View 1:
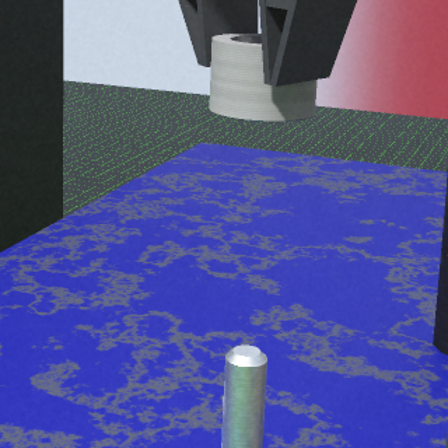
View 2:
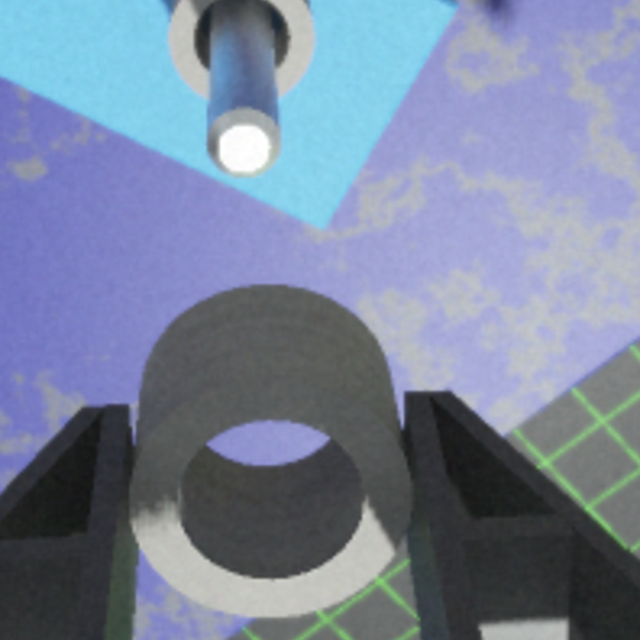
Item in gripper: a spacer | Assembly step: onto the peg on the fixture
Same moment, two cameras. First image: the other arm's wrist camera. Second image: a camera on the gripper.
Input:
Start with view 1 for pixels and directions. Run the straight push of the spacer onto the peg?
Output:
Yes. It's lined up and straight, so push it straight on.

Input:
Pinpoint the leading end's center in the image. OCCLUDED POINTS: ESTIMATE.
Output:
(261, 111)

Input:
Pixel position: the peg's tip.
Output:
(246, 350)

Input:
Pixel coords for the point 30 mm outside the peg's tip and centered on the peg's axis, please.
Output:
(253, 212)

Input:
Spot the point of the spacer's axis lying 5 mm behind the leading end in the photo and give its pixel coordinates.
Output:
(263, 86)

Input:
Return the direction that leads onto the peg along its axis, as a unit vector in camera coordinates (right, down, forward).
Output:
[-0.03, 0.97, 0.22]

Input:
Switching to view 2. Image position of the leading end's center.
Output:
(266, 394)

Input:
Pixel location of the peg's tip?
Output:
(244, 148)

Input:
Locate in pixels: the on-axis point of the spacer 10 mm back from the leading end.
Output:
(269, 468)

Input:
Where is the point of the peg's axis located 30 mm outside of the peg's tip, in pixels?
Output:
(246, 272)

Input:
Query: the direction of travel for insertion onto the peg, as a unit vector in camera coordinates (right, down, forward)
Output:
[-0.03, -0.32, 0.95]

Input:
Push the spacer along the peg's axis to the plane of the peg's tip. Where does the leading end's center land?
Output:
(256, 150)

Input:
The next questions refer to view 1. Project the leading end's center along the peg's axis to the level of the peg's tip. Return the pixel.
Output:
(249, 353)

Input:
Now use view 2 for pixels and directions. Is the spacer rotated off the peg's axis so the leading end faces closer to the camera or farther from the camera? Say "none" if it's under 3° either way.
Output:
none

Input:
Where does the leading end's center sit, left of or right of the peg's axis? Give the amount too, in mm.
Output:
1.4 mm right

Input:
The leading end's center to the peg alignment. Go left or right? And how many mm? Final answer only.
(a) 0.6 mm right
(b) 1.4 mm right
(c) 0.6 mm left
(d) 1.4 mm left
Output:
d
